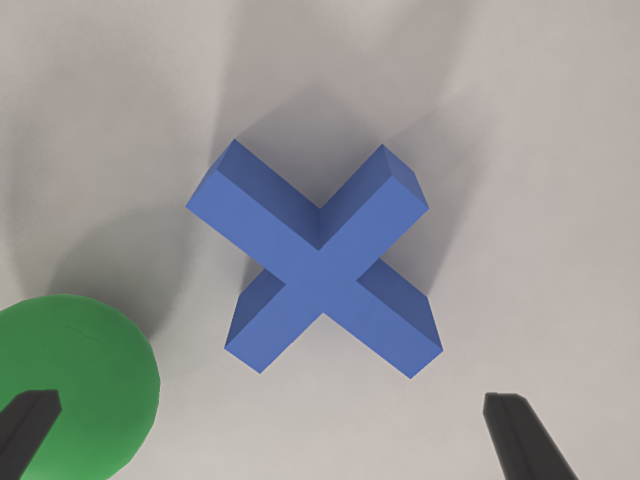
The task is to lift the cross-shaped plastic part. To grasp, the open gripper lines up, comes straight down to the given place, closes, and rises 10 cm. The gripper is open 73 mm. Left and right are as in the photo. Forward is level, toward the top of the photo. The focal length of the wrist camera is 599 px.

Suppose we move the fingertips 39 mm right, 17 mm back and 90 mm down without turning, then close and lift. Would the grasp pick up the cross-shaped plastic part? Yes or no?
No

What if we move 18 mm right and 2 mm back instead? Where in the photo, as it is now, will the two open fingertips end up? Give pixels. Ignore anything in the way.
[165, 410] and [586, 413]
